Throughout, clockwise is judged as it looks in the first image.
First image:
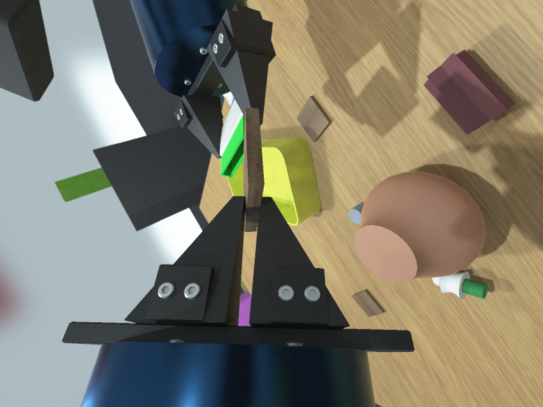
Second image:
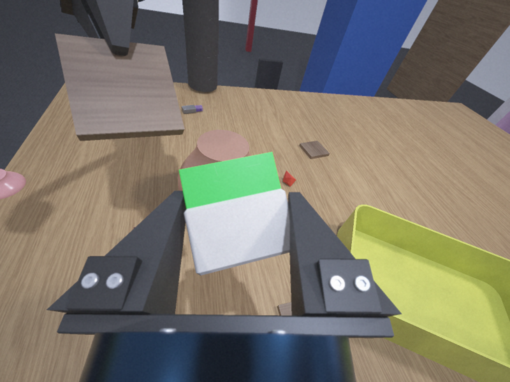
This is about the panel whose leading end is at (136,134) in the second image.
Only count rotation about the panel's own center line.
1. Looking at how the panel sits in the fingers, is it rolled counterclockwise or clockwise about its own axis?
clockwise
